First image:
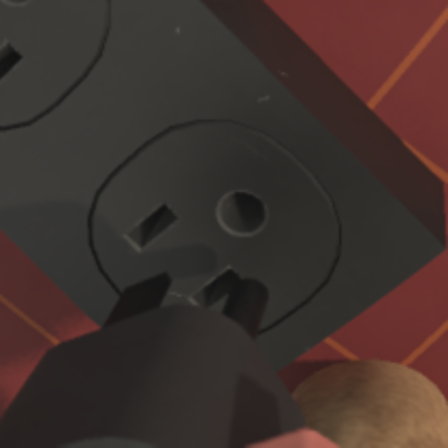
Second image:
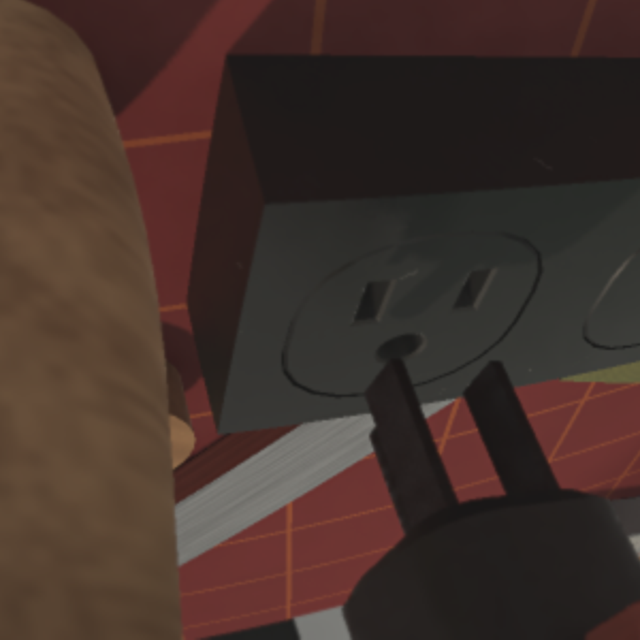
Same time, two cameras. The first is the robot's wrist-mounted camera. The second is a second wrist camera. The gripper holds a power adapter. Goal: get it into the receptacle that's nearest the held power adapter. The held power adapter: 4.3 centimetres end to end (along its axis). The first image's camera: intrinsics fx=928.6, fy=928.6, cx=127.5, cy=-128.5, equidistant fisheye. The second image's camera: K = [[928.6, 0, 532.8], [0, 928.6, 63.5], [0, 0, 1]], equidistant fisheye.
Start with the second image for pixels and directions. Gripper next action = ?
Tilt the power adapter's rear end 2° away from the camera, pivoting on its leading end. Roll it 14° counterclockwise, as seen from its rear end. Move the power adapter 3.5 mm right and 3.1 mm away from the camera. Then push it straight in.
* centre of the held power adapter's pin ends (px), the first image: (209,307)
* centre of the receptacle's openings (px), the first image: (210,238)
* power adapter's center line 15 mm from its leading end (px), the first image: (179,380)
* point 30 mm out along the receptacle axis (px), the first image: (149,363)
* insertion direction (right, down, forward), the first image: [0.29, -0.09, 0.95]
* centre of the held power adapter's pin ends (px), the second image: (411,400)
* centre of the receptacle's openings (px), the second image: (413,322)
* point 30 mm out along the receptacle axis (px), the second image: (510,550)
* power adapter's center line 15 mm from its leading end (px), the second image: (458,519)
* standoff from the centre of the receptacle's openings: 10.9 mm
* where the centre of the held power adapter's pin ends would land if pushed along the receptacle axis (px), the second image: (380,320)
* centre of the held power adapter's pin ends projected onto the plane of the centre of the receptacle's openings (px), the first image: (227,266)
